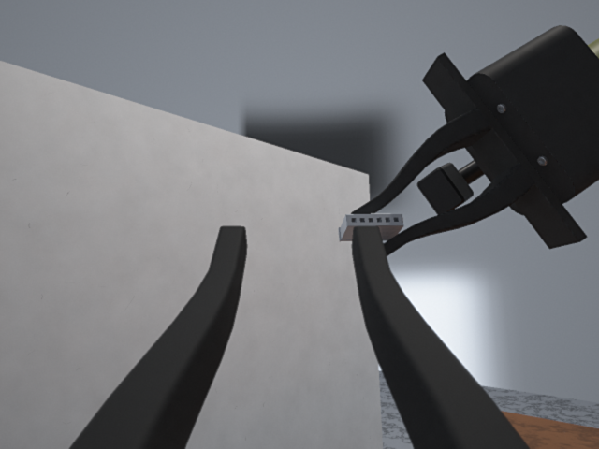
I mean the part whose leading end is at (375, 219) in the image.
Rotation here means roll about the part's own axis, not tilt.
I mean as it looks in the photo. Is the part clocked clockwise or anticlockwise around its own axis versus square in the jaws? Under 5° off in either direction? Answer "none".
Clockwise
